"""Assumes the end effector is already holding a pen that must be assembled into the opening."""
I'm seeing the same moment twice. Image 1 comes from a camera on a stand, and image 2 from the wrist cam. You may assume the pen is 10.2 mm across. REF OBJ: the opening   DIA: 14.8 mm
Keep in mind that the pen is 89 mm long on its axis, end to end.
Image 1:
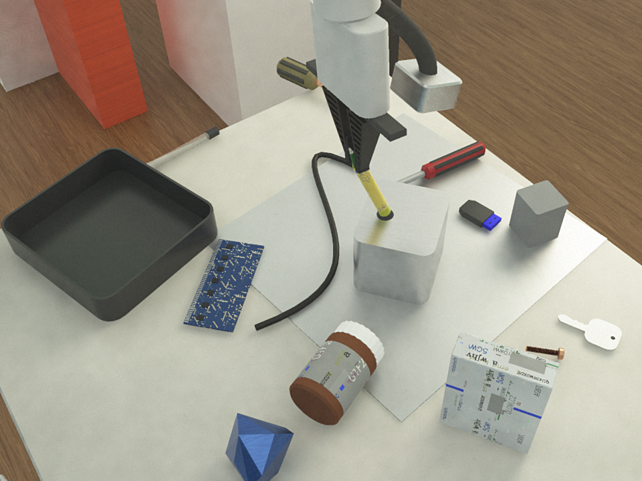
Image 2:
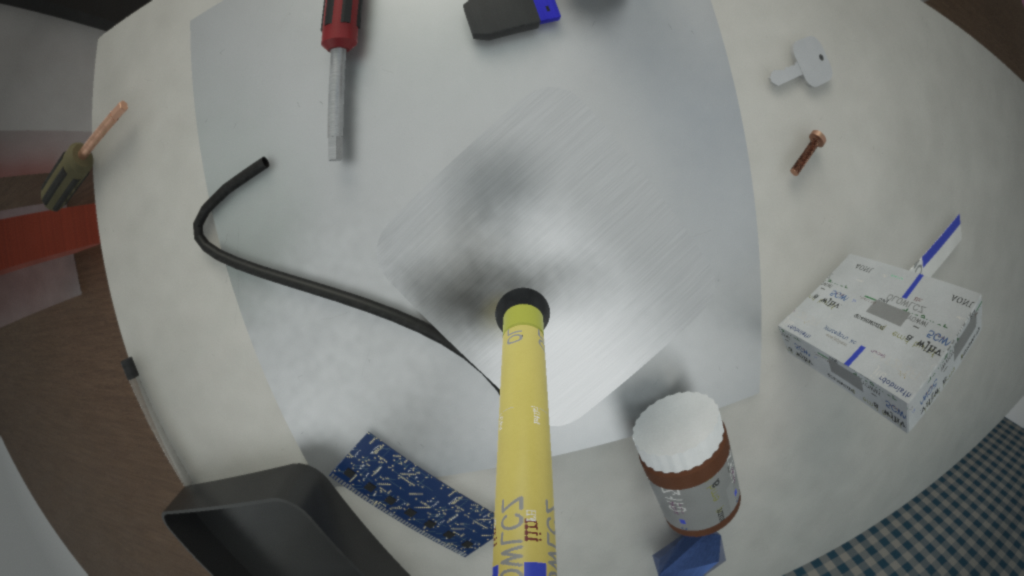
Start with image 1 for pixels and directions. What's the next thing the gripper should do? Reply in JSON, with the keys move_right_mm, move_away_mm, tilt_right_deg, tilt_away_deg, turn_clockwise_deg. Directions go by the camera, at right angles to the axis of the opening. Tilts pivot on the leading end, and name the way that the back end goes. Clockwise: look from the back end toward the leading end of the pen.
{"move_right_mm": 0.0, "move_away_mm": -0.1, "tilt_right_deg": 19, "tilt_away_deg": 10, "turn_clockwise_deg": 0}
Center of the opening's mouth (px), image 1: [385, 214]
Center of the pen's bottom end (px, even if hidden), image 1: [385, 212]
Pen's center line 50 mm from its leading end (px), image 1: [366, 178]
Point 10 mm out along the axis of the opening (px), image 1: [385, 206]
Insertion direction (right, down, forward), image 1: [0.04, 0.67, 0.74]
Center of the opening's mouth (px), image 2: [522, 314]
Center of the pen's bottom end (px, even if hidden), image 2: [523, 317]
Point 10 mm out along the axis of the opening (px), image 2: [525, 327]
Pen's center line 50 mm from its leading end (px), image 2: [524, 498]
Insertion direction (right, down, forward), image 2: [-0.05, -0.24, 0.97]
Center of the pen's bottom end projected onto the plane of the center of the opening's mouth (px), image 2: [522, 314]
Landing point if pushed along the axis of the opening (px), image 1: [385, 214]
